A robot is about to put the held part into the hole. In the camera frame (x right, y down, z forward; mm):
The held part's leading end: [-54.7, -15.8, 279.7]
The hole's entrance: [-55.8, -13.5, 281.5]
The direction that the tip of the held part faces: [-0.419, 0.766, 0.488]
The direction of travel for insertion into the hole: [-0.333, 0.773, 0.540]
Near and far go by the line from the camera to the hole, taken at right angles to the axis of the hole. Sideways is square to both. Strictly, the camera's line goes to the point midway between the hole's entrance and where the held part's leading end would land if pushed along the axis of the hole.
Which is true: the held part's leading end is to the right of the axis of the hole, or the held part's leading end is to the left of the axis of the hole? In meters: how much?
0.0001 m right
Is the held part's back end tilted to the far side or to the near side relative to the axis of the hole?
far side
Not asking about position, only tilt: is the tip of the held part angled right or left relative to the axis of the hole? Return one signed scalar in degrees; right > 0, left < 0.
-5
